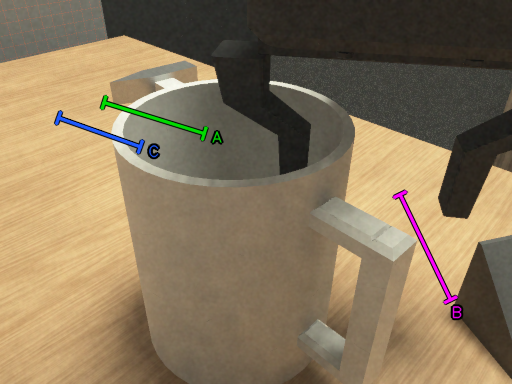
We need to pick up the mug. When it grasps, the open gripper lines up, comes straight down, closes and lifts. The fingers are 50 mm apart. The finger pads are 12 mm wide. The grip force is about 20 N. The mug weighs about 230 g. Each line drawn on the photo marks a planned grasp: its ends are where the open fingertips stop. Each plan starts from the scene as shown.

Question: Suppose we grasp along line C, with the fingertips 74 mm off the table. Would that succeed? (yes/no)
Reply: no

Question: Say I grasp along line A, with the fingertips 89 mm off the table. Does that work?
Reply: Yes
